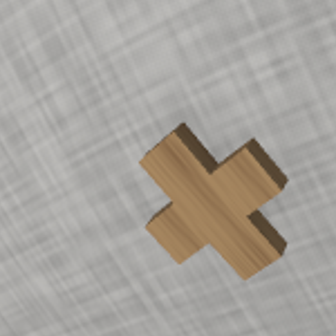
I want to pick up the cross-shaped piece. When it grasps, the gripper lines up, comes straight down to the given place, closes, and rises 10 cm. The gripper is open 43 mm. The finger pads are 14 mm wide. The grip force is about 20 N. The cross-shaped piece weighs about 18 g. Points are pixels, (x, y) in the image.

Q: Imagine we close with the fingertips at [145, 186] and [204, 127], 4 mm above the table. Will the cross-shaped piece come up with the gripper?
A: Yes.
